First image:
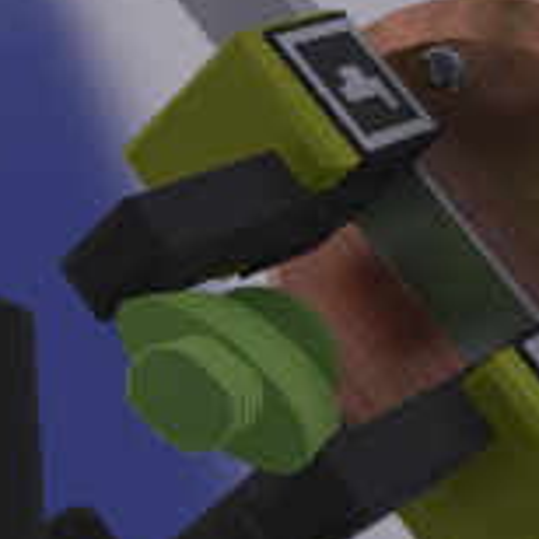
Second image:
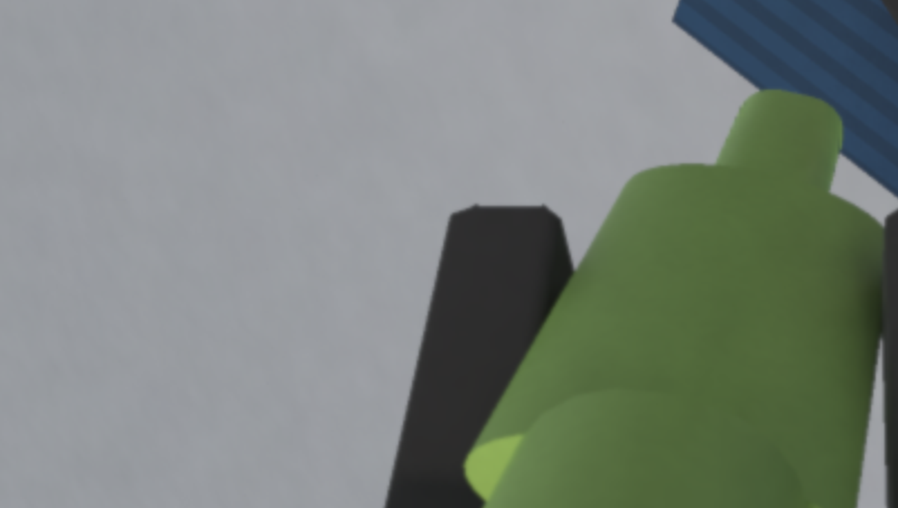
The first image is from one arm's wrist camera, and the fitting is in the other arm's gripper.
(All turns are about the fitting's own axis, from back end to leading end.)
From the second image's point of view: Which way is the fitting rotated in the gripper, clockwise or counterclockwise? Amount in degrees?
11° clockwise

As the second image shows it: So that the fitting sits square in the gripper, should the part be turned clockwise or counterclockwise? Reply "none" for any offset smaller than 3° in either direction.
counterclockwise
